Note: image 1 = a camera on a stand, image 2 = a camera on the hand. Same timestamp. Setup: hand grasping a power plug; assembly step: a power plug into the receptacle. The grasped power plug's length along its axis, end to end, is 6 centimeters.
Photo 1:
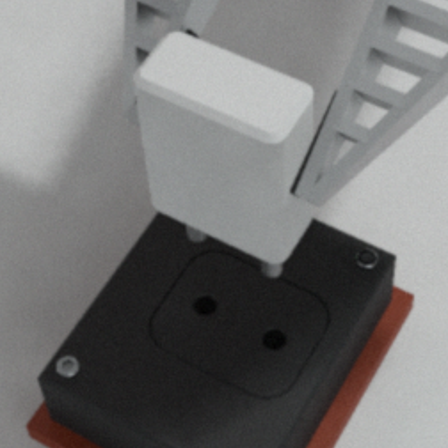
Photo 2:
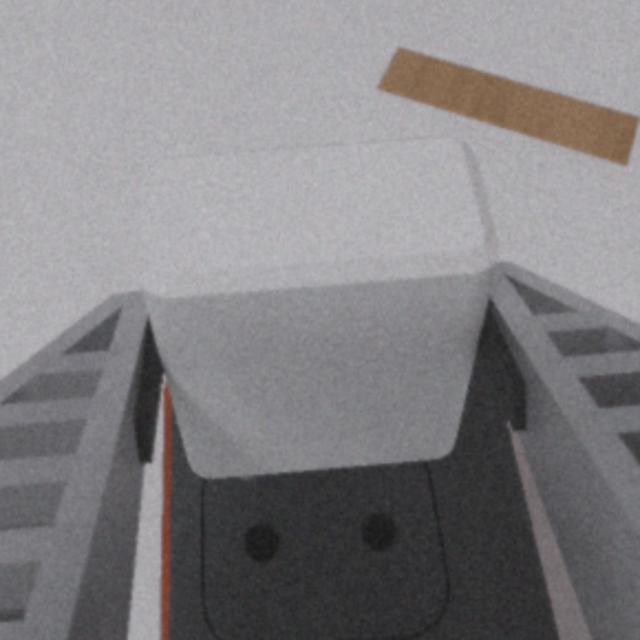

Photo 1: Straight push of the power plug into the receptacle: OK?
Yes. It's lined up and straight, so push it straight in.
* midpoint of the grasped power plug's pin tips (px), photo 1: [234, 252]
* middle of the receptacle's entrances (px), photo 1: [239, 321]
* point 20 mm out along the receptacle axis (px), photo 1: [236, 278]
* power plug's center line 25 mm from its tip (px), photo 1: [229, 187]
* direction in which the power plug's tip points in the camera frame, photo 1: [0.06, 0.62, 0.78]
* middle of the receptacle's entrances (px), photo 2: [321, 536]
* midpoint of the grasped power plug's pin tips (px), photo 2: [319, 459]
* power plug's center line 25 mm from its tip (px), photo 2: [317, 376]
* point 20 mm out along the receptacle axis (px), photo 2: [319, 490]
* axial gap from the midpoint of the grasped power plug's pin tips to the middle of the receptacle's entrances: 31.3 mm
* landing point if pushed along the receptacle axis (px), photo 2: [321, 536]
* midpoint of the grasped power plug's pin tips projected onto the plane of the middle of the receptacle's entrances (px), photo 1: [239, 321]
